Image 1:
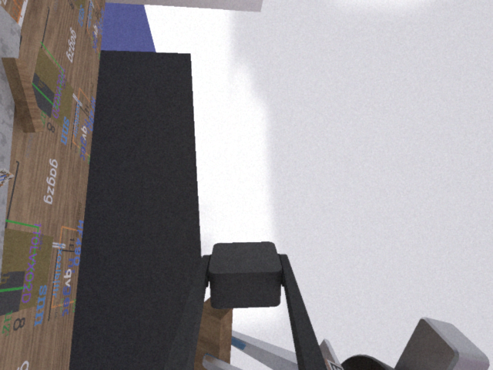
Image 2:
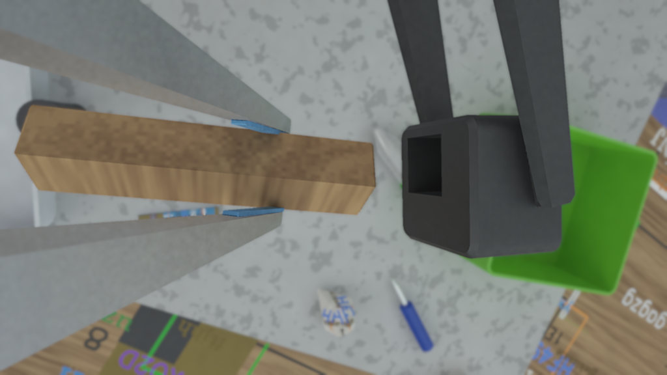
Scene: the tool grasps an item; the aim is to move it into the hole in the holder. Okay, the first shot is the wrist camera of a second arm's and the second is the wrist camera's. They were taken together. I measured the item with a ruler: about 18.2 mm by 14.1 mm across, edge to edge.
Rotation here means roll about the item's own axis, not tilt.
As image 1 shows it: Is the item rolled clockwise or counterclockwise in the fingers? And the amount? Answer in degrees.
Clockwise, 30.0°

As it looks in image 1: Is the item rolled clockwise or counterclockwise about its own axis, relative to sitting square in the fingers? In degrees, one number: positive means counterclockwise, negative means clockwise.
-30.0

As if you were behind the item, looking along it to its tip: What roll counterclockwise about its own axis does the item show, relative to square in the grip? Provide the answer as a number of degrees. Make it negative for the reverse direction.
+30.0

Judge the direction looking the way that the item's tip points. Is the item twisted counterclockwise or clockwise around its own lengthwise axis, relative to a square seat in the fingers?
Counterclockwise
